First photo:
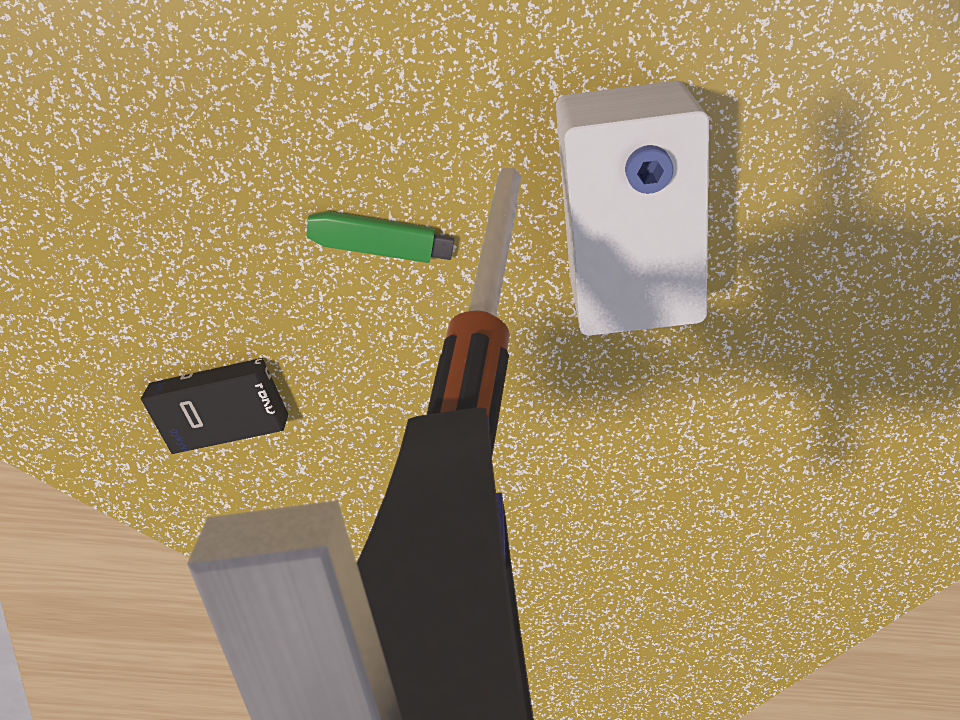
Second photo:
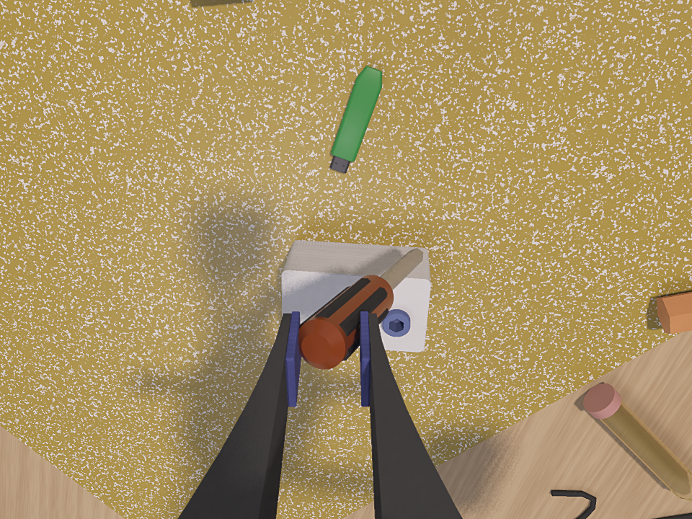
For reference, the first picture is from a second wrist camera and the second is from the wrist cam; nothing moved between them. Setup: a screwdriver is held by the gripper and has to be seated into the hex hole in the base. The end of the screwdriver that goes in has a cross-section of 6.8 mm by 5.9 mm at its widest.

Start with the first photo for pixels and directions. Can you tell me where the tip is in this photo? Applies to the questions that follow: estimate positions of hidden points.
(509, 175)
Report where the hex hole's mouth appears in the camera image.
(650, 172)
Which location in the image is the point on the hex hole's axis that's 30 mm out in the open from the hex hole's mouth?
(670, 214)
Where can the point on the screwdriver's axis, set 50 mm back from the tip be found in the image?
(483, 307)
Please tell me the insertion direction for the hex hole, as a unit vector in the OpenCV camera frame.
[0.00, -0.54, 0.84]
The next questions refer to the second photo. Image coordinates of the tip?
(416, 255)
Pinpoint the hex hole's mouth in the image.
(396, 325)
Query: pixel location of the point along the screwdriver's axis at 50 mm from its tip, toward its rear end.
(380, 288)
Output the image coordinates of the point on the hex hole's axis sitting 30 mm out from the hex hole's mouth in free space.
(395, 365)
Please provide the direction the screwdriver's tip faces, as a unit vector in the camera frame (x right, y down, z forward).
[0.36, -0.24, 0.90]
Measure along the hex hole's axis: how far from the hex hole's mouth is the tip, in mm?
5 mm
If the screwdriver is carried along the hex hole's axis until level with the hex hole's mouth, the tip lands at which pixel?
(416, 250)
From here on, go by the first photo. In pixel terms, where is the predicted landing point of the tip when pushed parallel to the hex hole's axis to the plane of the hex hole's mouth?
(509, 169)
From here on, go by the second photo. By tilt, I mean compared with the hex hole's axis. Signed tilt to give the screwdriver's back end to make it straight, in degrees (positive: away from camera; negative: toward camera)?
+13°
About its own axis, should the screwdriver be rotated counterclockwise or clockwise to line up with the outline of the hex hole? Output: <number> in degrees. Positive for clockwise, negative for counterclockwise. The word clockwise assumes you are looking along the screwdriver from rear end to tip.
2
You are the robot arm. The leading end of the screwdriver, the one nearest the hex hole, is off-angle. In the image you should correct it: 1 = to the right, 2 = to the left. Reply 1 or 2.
2
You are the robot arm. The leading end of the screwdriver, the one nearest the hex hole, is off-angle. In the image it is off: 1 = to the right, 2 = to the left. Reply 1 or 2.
1
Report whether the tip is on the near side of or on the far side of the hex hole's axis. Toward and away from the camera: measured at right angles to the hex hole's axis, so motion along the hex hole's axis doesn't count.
Near side
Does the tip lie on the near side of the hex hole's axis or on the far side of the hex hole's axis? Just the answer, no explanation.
Near side
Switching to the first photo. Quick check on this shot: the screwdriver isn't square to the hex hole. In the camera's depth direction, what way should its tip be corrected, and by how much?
Away from the camera, 15°
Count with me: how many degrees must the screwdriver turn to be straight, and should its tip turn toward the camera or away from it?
15 degrees, away from the camera.
